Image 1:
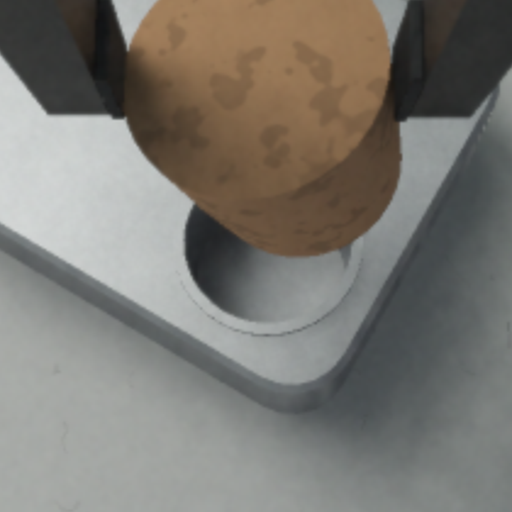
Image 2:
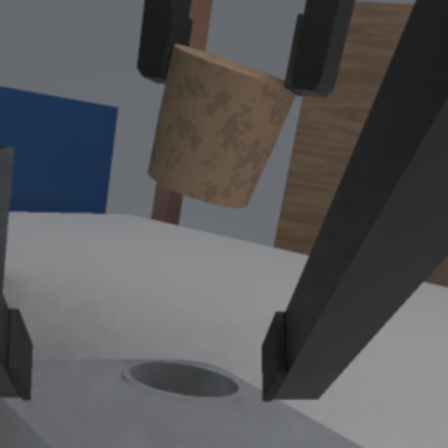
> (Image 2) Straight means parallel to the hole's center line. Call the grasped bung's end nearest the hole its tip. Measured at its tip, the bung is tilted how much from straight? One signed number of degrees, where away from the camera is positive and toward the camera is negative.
+8°
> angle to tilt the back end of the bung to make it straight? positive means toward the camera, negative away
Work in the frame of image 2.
-8°
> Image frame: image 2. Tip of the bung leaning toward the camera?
No
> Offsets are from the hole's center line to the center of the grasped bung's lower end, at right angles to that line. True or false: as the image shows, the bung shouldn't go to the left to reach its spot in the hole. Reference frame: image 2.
True
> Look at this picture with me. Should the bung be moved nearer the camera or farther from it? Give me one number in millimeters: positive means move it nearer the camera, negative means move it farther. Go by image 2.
+4.6 mm
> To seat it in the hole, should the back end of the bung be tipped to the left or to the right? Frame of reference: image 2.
left
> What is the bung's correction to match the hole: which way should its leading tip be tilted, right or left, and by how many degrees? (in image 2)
Right, 9 degrees
